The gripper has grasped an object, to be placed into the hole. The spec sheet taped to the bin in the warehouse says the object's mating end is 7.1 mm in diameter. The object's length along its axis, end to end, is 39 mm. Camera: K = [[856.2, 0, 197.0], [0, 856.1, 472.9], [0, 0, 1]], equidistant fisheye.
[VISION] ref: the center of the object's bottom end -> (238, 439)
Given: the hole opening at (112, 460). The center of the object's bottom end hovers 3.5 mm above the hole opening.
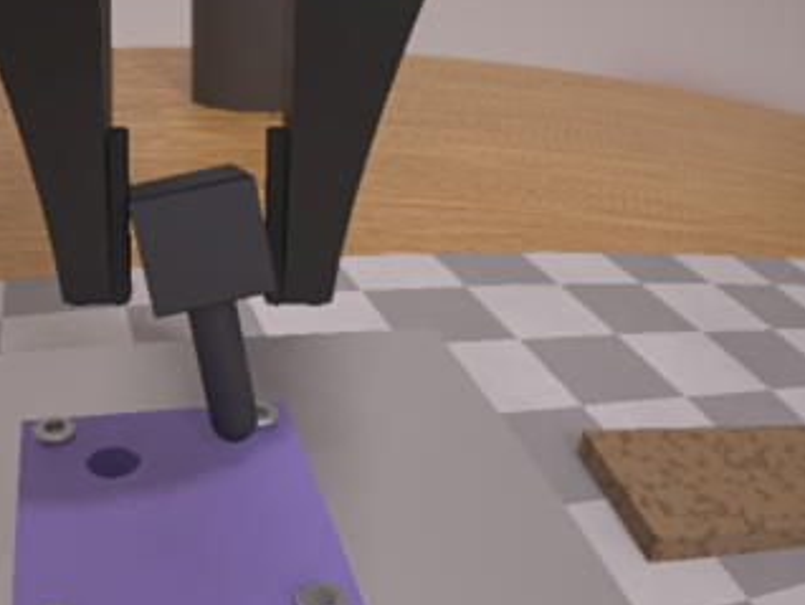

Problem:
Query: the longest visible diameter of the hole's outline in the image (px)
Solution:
53
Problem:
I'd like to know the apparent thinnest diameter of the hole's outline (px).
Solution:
31
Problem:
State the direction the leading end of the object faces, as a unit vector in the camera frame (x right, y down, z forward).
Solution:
[0.20, 0.87, 0.45]
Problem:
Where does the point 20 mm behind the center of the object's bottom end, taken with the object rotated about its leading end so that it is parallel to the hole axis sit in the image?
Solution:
(242, 318)
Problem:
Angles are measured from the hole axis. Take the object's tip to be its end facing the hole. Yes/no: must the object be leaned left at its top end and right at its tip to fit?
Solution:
no
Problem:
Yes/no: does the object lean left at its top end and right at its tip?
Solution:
yes
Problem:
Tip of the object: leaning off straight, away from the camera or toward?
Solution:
Toward
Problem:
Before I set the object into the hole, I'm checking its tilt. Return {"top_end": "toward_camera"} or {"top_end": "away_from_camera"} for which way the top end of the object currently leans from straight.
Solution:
{"top_end": "away_from_camera"}
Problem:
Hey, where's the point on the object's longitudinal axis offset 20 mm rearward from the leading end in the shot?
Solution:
(212, 311)
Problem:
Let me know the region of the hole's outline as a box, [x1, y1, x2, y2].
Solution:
[85, 445, 139, 476]
